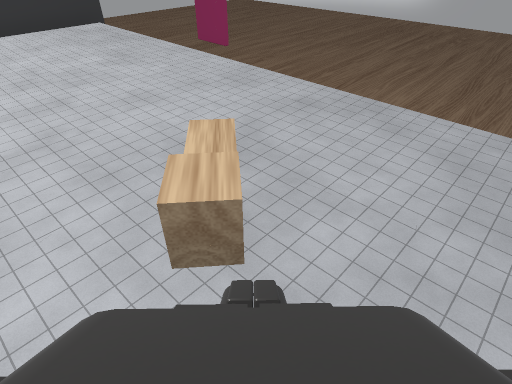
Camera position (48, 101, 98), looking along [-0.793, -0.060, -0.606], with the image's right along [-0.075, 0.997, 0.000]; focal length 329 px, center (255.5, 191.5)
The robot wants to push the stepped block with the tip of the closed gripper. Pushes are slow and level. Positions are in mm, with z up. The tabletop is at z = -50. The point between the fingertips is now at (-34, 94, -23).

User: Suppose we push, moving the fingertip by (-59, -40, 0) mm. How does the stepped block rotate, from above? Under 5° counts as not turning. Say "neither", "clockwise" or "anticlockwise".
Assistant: clockwise

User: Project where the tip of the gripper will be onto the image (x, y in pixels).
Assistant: (191, 208)

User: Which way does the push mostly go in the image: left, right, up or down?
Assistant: up
